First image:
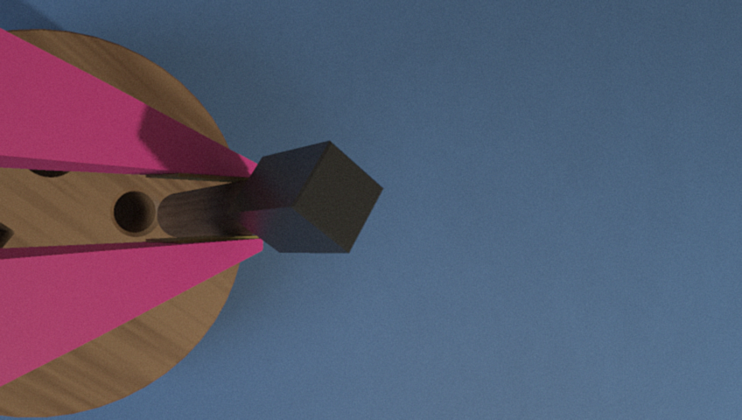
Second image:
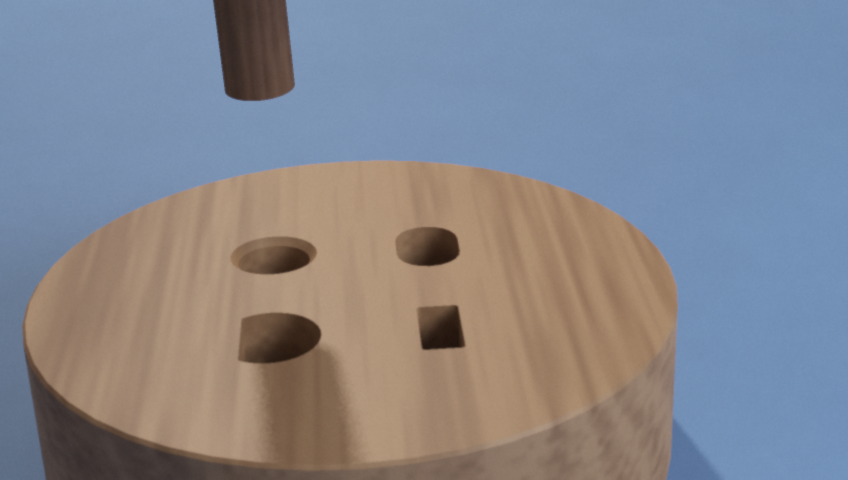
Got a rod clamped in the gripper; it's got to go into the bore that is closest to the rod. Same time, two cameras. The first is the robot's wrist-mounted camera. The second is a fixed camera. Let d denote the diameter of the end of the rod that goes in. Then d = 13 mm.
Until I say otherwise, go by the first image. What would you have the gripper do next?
Swing the rod's rear end 3° down in the image, pivoting on its tip. Shift the rod 0.9 mm up in the image and 1.3 mm toward the camera. Then push it straight in.
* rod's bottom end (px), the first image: [179, 215]
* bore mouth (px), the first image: [136, 211]
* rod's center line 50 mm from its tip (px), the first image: [257, 206]
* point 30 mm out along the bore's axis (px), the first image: [169, 212]
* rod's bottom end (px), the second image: [259, 87]
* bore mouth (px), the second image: [273, 254]
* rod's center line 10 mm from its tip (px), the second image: [253, 36]
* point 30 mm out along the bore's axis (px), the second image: [261, 110]
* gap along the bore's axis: 33.9 mm
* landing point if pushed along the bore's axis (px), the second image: [273, 251]
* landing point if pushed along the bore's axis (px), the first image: [140, 214]
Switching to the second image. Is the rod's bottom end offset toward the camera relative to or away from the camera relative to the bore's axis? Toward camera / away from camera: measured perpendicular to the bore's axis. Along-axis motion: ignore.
away
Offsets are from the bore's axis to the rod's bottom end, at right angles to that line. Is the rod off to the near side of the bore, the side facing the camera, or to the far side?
far
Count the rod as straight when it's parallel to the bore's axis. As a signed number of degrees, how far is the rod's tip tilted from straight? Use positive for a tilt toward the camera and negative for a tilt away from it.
-2°
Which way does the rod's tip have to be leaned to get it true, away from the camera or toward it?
Toward
